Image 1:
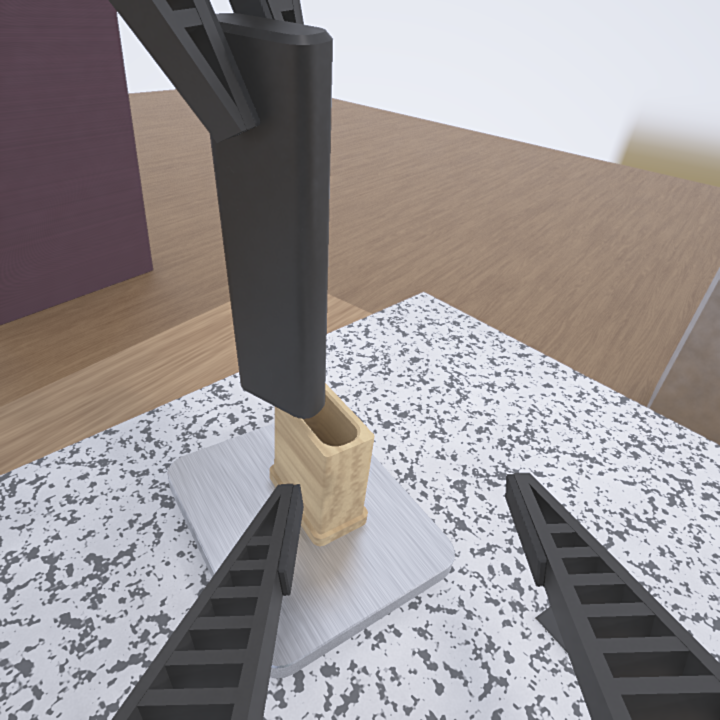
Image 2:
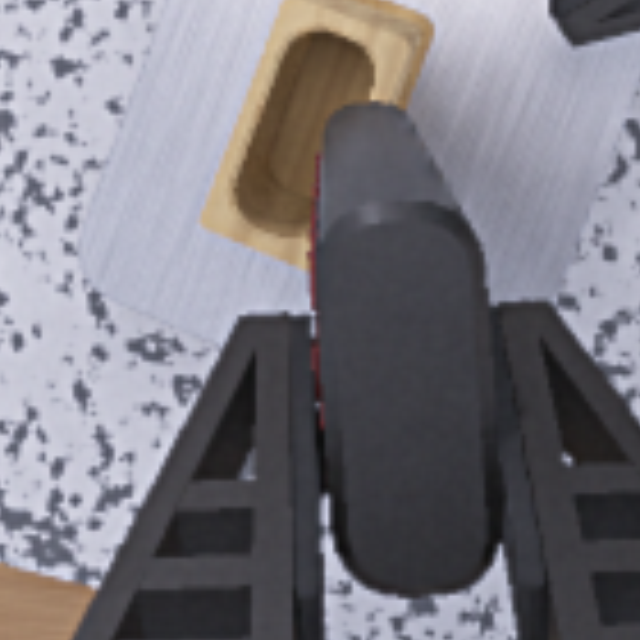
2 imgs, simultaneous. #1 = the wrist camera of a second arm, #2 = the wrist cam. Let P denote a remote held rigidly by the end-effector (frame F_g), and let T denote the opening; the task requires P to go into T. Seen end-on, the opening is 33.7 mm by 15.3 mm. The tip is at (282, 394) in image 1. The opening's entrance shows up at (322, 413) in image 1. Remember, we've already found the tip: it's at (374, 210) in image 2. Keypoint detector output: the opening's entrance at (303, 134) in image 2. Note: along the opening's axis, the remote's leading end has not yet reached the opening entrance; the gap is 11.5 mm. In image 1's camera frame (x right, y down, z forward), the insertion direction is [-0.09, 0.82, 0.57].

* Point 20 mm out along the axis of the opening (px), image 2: (287, 150)

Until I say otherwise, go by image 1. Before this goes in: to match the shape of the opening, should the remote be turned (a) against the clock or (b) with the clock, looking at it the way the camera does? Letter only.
b

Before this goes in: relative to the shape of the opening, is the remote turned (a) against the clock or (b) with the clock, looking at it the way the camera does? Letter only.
a
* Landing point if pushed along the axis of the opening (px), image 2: (379, 198)

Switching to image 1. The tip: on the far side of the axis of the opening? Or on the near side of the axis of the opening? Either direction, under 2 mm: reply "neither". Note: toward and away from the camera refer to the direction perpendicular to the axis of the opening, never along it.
Near side

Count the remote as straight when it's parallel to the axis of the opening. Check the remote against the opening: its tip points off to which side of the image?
Right

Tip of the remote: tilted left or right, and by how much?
Right by 2°
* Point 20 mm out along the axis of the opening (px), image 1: (325, 371)

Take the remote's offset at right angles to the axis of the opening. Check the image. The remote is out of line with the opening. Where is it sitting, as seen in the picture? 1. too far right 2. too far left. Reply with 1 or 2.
2

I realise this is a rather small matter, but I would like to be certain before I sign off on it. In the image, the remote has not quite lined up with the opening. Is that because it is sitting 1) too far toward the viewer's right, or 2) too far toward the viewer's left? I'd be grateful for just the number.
2
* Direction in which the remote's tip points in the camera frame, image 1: [-0.05, 0.76, 0.65]
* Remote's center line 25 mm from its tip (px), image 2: (378, 236)
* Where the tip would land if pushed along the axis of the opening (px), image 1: (282, 418)
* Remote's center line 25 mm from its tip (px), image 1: (279, 340)

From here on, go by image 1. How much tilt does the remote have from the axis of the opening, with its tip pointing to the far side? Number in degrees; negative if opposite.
5
